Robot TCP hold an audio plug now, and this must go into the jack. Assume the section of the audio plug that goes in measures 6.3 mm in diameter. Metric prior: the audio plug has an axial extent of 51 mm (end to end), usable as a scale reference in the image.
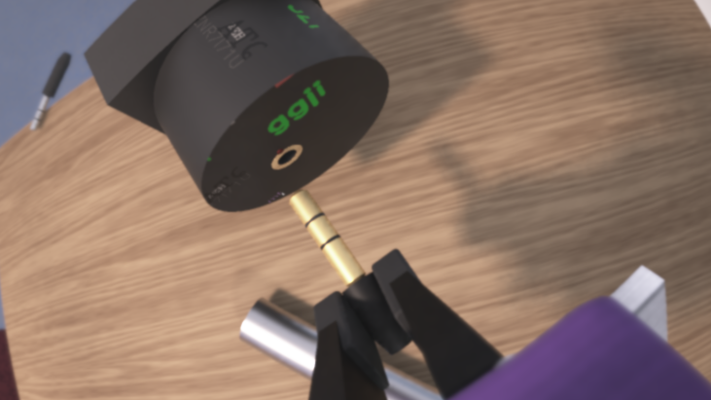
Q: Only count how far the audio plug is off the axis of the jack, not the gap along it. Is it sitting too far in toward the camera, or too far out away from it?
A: Too far in toward the camera
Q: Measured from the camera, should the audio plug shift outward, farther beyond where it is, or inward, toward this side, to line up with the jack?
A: Outward
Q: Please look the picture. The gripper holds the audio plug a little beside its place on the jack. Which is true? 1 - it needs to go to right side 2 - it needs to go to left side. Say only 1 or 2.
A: 1
